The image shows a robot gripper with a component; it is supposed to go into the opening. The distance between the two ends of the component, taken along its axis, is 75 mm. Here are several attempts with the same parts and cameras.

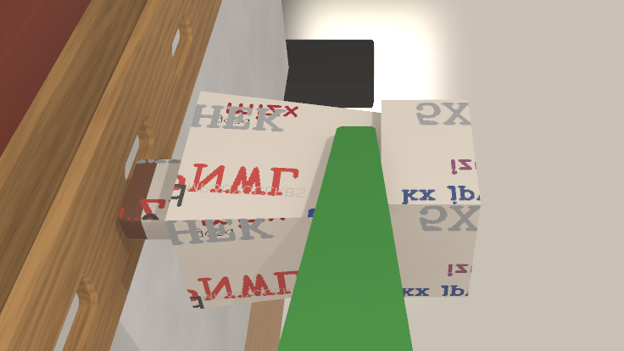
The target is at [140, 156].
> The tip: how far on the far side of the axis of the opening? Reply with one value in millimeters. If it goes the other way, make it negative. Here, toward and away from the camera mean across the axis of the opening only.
-10
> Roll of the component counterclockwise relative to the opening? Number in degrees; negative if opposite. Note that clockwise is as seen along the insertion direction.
+3
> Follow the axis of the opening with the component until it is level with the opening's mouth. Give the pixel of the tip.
[125, 198]
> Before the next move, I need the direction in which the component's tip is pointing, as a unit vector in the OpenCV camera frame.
[-1.00, 0.00, 0.00]
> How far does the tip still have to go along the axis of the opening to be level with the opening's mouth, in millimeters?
1 mm

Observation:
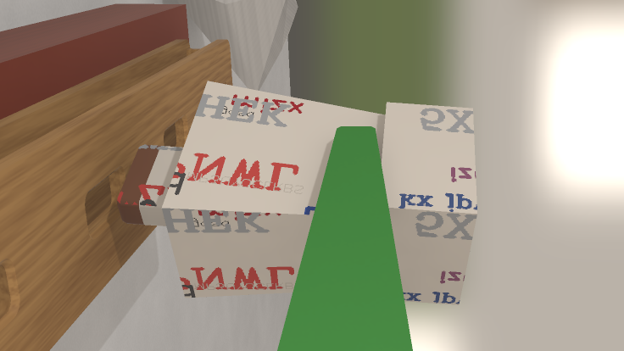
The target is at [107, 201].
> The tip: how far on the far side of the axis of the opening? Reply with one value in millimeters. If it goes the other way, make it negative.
+6
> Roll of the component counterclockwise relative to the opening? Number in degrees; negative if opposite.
+27
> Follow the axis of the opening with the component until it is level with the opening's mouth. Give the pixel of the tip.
[119, 182]
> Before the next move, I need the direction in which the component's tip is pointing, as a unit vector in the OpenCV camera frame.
[-1.00, -0.07, 0.01]
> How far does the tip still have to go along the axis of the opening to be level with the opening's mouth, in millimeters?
3 mm

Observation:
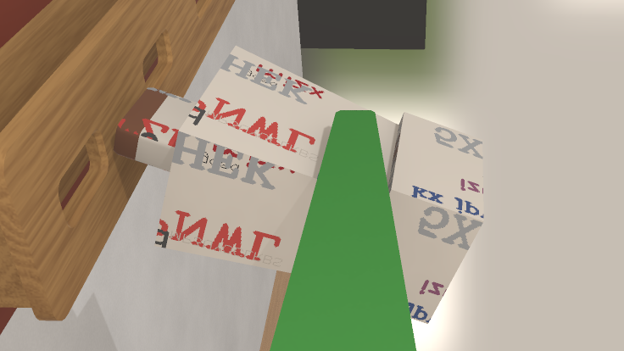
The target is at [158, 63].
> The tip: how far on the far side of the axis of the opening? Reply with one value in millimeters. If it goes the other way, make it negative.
-24
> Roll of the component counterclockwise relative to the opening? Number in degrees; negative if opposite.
0
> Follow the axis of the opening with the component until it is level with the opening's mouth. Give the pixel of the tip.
[122, 118]
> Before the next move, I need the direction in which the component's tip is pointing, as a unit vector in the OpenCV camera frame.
[-0.94, -0.32, -0.11]
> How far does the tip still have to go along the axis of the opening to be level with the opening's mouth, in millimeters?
2 mm

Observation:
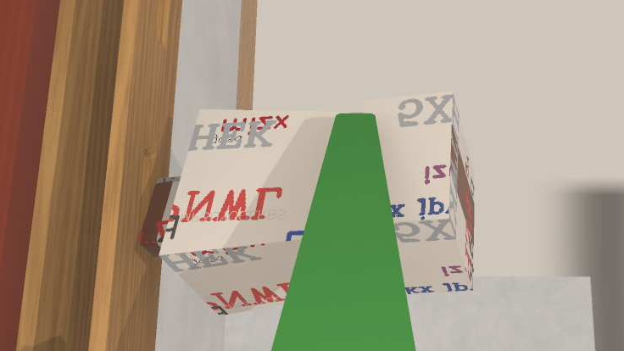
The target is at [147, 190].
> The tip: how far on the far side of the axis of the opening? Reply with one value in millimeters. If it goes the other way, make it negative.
0
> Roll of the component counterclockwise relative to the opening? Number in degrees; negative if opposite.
-20
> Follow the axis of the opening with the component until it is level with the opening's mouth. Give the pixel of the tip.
[147, 217]
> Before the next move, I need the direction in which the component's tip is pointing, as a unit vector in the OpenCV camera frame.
[-0.97, 0.08, 0.25]
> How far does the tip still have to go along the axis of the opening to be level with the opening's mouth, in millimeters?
2 mm

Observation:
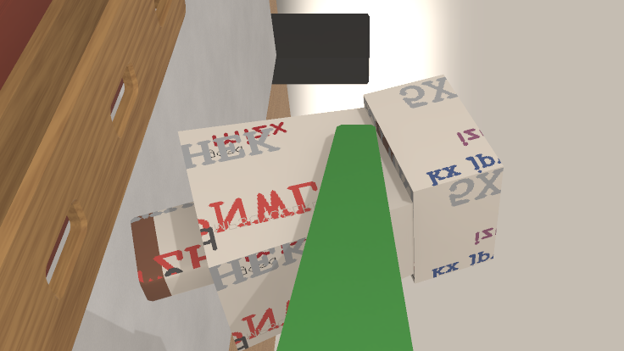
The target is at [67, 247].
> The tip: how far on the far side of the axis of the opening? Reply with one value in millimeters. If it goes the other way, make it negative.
-2
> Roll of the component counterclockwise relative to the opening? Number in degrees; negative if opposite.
+1
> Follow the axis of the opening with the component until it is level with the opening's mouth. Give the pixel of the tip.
[63, 259]
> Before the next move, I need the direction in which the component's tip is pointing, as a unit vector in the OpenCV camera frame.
[-0.94, 0.26, -0.20]
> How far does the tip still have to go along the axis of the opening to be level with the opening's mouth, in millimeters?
16 mm

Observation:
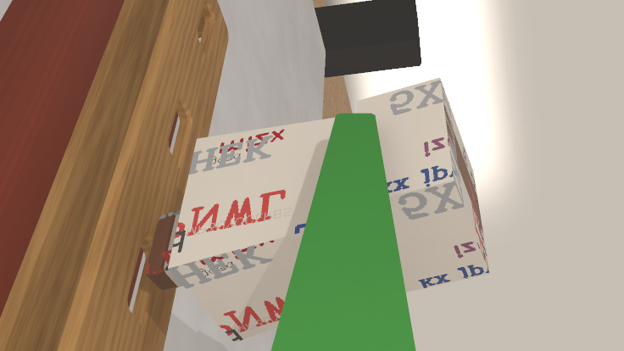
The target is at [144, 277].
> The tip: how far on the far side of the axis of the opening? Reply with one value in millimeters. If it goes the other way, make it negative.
+4
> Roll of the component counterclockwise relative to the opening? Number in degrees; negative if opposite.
-2
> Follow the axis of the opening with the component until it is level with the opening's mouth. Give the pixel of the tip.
[149, 253]
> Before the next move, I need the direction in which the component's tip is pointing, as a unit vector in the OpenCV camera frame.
[-0.95, 0.24, 0.21]
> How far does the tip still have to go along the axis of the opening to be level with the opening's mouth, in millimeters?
3 mm

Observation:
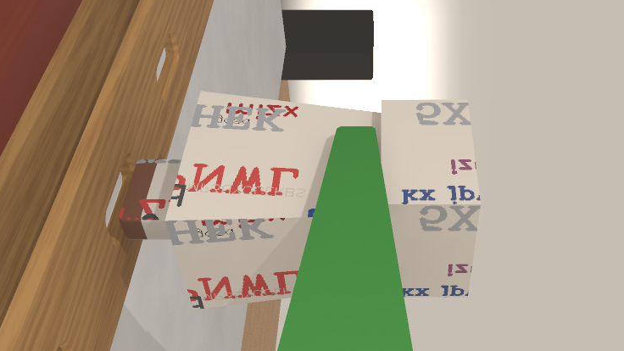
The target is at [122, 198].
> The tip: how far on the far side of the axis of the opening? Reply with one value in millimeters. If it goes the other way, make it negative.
0
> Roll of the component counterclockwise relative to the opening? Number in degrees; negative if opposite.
0
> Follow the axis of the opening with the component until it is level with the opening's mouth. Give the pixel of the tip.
[122, 198]
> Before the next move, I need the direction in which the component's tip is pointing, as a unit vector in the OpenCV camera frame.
[-1.00, 0.00, 0.00]
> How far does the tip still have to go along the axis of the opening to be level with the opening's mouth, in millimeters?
2 mm

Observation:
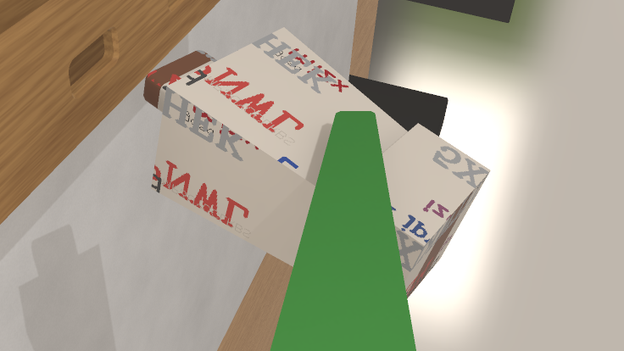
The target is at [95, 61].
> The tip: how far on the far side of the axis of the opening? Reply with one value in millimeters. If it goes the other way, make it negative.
-1
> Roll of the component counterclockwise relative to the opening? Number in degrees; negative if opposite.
-1
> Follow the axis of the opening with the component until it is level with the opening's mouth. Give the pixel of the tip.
[95, 54]
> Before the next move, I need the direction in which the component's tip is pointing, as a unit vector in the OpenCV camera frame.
[-0.81, -0.55, 0.20]
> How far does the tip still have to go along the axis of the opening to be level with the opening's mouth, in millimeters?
19 mm
